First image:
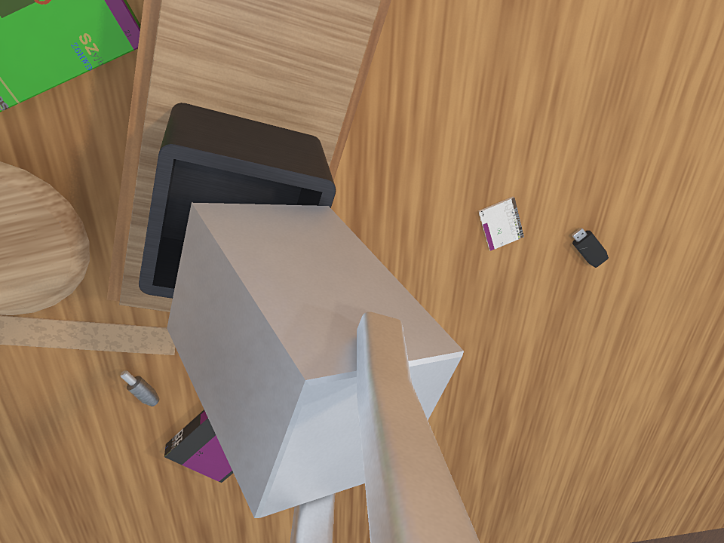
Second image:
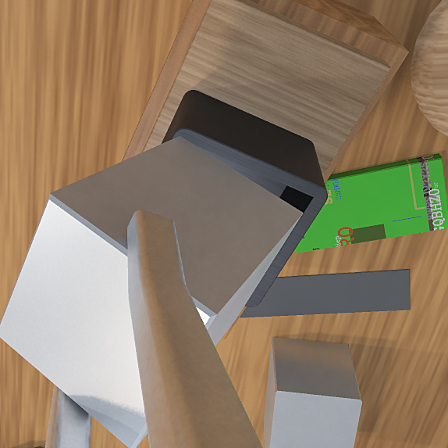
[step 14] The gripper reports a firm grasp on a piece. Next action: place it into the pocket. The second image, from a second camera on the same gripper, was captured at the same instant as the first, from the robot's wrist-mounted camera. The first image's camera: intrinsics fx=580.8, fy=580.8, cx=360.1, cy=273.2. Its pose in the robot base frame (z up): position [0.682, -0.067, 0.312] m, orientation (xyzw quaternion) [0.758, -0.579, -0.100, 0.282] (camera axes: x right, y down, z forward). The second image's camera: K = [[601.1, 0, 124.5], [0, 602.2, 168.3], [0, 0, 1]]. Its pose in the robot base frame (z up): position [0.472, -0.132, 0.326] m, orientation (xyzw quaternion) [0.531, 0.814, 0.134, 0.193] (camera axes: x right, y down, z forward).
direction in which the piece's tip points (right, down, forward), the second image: [0.50, -0.23, 0.84]

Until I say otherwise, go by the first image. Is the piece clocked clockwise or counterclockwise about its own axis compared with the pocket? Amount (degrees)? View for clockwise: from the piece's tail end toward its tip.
0.0°
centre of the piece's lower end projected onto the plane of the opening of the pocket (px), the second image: (210, 212)

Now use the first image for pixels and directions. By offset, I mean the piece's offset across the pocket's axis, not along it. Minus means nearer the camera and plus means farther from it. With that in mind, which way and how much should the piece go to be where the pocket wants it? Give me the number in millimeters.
-4 mm
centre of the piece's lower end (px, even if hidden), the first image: (247, 264)
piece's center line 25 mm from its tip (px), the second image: (179, 252)
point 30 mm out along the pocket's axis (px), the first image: (235, 287)
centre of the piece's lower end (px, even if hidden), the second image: (209, 228)
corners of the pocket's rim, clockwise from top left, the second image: (185, 140), (313, 197), (249, 297), (133, 247)
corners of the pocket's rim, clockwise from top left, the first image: (173, 158), (322, 192), (286, 306), (152, 285)

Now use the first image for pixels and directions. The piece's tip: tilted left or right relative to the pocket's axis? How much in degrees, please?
21.2° left

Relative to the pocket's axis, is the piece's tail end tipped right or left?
right
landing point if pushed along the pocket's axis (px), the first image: (247, 248)

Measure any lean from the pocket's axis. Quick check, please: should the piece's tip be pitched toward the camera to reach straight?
No
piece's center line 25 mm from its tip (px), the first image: (277, 309)
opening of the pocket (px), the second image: (219, 223)
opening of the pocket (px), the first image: (235, 239)
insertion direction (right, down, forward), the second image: [0.17, -0.42, 0.89]

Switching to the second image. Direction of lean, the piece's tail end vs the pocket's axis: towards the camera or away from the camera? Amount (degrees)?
9.2° towards
